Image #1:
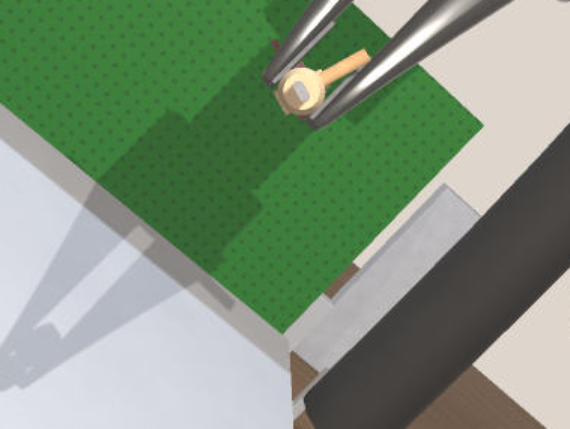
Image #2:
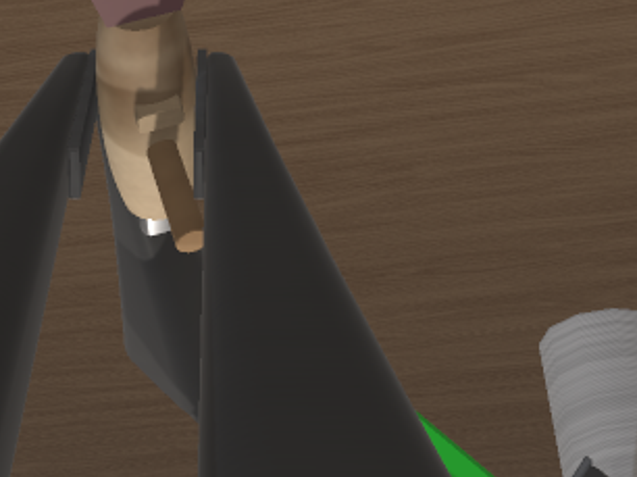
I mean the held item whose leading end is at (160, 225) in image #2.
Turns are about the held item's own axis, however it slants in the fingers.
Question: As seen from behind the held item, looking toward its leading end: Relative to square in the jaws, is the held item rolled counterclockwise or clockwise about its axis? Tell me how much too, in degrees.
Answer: 17.2° counterclockwise
